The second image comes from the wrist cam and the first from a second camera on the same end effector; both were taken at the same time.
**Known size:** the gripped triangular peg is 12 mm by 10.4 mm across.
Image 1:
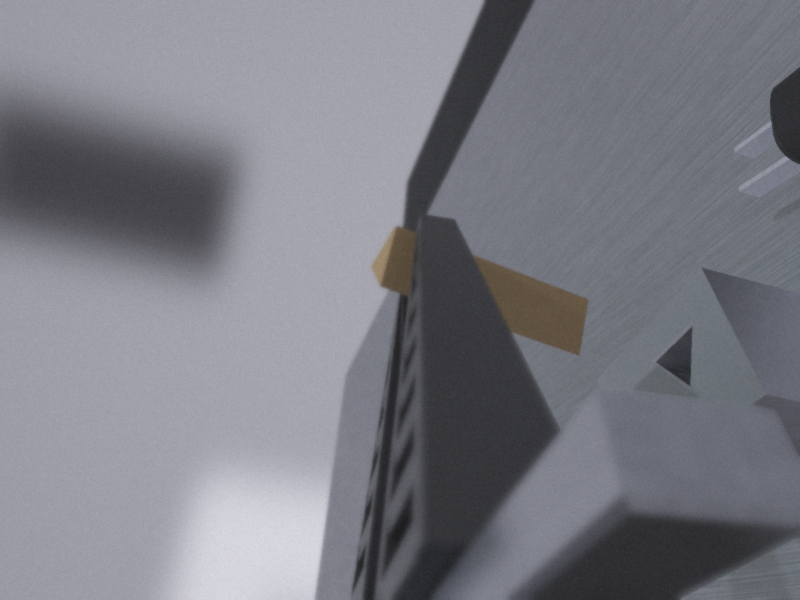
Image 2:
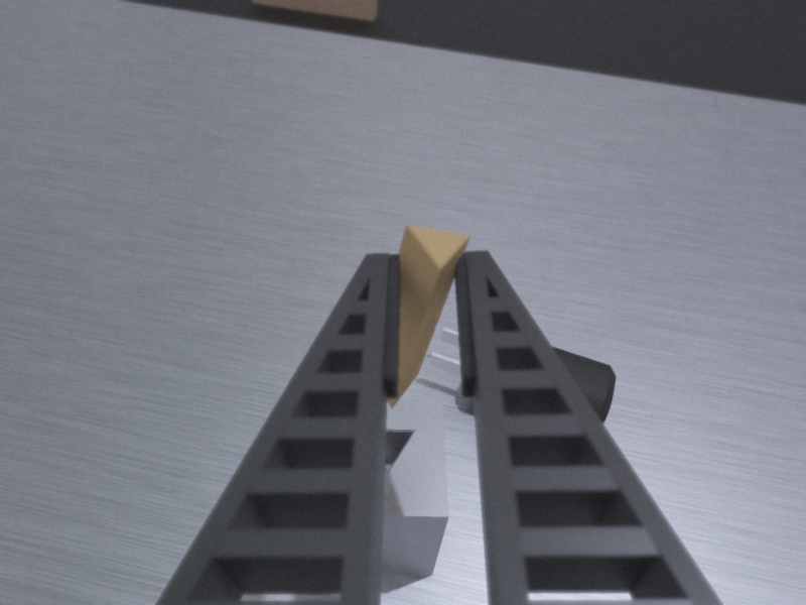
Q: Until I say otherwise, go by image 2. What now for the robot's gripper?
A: Swing the gripped triangular peg's back end 8° left, pivoting on its leading end. Move the gripped triangular peg 1.5 mm toward the camera. Then push it straight in.
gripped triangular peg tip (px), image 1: (574, 329)
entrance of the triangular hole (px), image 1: (677, 357)
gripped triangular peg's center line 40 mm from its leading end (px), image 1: (398, 265)
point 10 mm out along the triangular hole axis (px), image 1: (636, 348)
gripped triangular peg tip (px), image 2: (392, 384)
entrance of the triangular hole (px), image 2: (388, 443)
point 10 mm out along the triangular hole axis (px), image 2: (389, 423)
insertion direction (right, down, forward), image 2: [-0.07, 0.68, 0.73]
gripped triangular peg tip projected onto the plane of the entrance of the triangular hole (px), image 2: (388, 438)
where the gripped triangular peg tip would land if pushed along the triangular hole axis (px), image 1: (674, 352)

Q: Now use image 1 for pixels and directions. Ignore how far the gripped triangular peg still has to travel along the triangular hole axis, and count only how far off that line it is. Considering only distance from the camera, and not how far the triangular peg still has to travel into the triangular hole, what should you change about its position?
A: Move it closer to the camera
